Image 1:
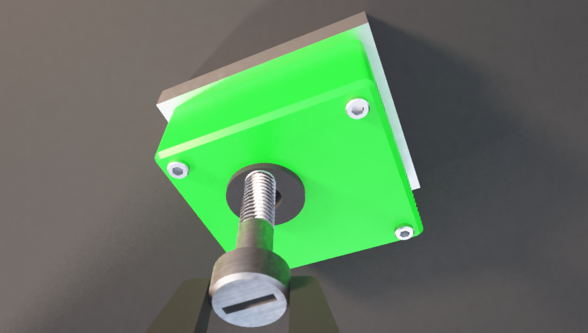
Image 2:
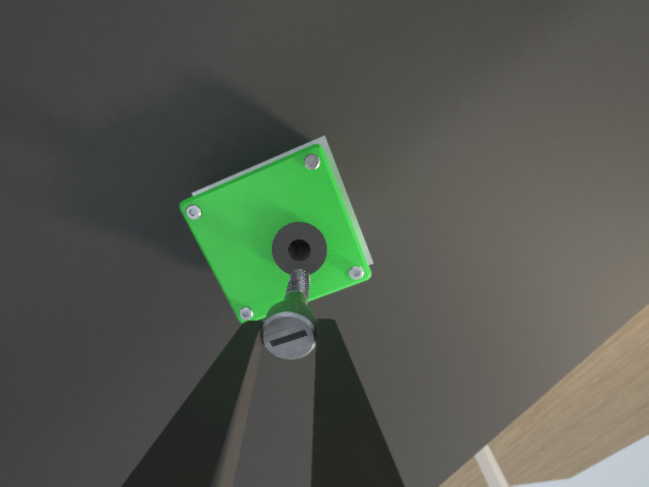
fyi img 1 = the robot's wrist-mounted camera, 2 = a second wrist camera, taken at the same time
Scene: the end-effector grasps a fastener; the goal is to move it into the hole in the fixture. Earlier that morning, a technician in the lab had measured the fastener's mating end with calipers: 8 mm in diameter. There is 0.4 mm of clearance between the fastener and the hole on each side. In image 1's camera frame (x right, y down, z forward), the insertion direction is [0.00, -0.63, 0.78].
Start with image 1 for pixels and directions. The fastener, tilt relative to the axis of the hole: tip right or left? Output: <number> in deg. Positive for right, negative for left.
-0.1
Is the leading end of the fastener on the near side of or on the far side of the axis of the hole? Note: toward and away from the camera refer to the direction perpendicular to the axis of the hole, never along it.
near side
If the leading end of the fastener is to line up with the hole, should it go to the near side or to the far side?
far side
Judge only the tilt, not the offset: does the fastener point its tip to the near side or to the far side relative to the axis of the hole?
far side
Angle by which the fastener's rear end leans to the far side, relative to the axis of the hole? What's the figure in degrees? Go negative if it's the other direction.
-4.2
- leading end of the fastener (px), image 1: (260, 182)
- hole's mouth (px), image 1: (265, 198)
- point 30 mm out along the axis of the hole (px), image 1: (258, 292)
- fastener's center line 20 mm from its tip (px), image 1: (255, 238)
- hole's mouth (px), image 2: (299, 250)
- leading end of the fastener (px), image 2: (300, 277)
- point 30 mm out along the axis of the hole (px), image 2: (290, 279)
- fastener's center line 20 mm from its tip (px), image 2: (294, 305)
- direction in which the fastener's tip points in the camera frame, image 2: [0.03, -0.33, 0.94]
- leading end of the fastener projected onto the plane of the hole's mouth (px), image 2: (301, 273)
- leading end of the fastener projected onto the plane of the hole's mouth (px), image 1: (261, 171)
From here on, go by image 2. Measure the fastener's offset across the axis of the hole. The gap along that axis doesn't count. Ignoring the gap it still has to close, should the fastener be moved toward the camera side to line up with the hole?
Yes
